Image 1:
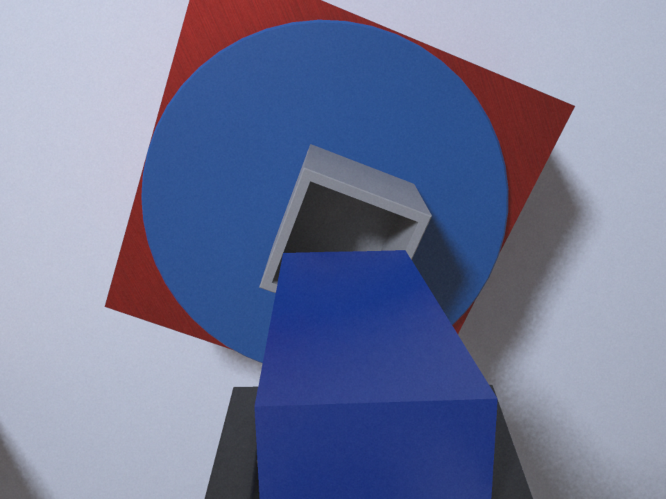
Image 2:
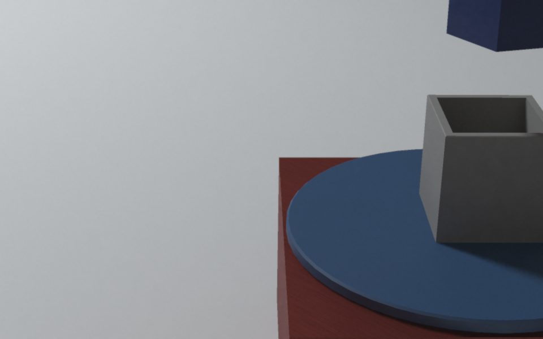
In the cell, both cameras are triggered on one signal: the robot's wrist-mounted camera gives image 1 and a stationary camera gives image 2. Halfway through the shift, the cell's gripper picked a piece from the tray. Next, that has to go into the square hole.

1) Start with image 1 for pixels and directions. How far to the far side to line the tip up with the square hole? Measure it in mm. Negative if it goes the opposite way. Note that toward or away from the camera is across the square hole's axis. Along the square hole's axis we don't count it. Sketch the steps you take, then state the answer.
Image 1: tip at [345, 309], square hole at [343, 252]
Image 2: tip at [507, 39], square hole at [491, 114]
Let g be the gap along the axis, d the offset away from image 1's camera, and s the offset to the right in image 1
s ≈ 0.0 mm
In image 1 it looks 16.6 mm out along the axis: 0.34 g + 0.94 d = 16.6
In image 2 it looks 30.5 mm out along the axis: 0.93 g - 0.29 d + 0.22 s = 30.5
Solving: g = 34.4 mm, d = 5.2 mm
Final answer: -5.2
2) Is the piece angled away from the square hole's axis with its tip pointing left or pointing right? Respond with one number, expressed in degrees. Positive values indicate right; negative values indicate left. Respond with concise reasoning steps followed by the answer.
Tip at [345, 309]
50 mm back along its center line: [358, 392]
If it were straight, that would be at [348, 410]
The difference has a component of 10.8 px right
At about 4.72 px/mm, that's 10.8 / 4.72 = 2.3 mm
Its tail end leans asin(2.3 / 50) = 3° that way, so its tip points left
Final answer: -3
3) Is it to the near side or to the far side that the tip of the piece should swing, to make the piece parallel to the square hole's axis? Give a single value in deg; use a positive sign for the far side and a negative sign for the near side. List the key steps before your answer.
If it were straight, the piece would be seen about 25° from end-on
It's seen about 21° from end-on
Its tail end leans 25 - 21 = 4° to the near side, so its tip points to the far side
Final answer: -4
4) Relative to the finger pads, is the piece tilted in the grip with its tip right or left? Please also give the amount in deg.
Left, 3 deg
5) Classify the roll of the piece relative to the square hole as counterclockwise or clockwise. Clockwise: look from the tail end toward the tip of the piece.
Counterclockwise
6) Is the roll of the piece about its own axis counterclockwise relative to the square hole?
Yes
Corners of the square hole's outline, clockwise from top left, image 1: [310, 181], [418, 222], [374, 318], [271, 282]
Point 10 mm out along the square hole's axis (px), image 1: [343, 263]
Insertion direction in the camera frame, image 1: [0.01, -0.33, 0.94]
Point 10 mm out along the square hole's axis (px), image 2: [493, 92]
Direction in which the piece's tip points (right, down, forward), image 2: [-0.02, 0.94, 0.34]
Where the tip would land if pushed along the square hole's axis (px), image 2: [498, 118]
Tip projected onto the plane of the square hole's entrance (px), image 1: [343, 266]
